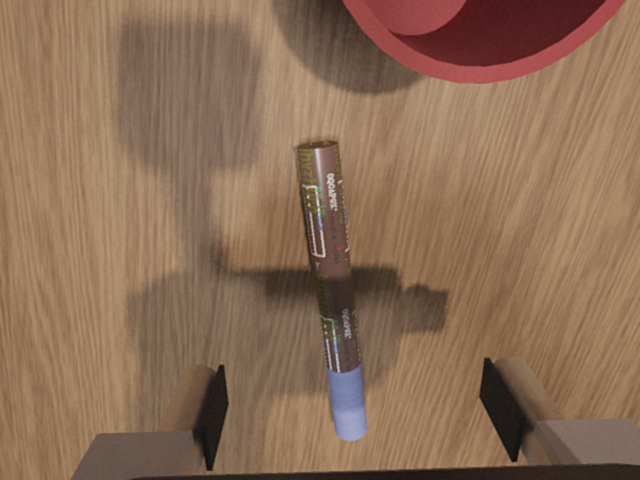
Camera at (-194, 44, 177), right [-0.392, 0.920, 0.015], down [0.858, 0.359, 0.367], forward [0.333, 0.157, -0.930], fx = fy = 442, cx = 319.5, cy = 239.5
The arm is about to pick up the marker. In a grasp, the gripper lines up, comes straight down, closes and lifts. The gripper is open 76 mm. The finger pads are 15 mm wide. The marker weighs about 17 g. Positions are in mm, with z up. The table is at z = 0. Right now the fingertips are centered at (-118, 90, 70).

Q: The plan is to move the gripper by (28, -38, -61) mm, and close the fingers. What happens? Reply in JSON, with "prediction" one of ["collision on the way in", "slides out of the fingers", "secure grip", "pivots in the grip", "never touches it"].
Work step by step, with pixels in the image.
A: Open fingertips: (148, 311) and (323, 307)
Their height above the table: 9 mm
Way in: a finger hits the marker at (336, 303).
Answer: {"prediction": "collision on the way in"}
